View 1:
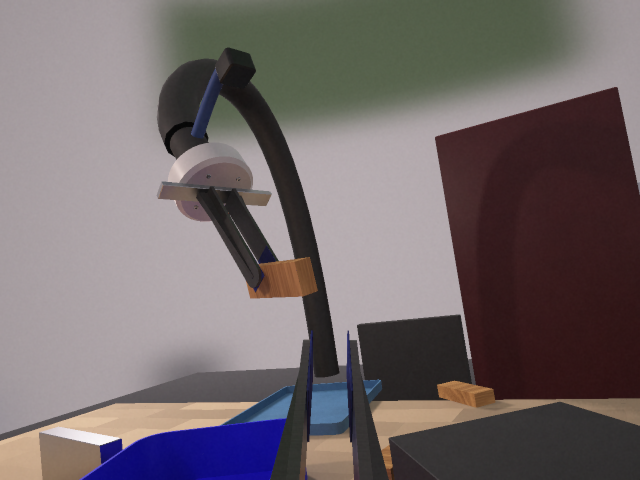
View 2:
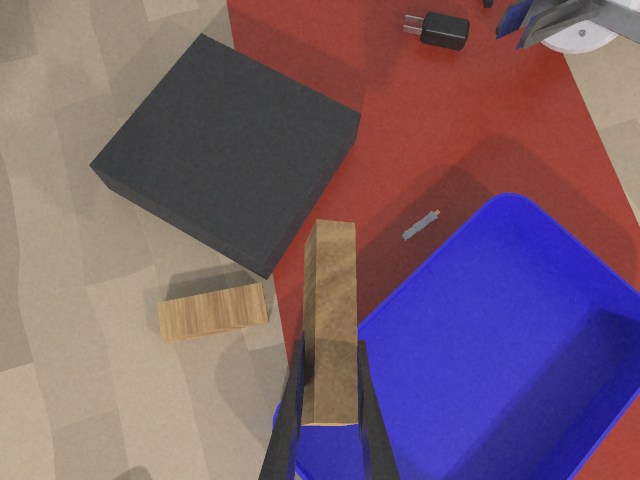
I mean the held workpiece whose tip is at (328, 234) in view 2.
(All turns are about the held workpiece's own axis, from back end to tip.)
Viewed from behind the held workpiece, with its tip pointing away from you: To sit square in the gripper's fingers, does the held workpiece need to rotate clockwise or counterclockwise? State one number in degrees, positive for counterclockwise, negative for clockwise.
13
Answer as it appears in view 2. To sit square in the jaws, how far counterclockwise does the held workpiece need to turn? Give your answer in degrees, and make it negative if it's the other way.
13
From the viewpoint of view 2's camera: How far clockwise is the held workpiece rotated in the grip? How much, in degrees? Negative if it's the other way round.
13
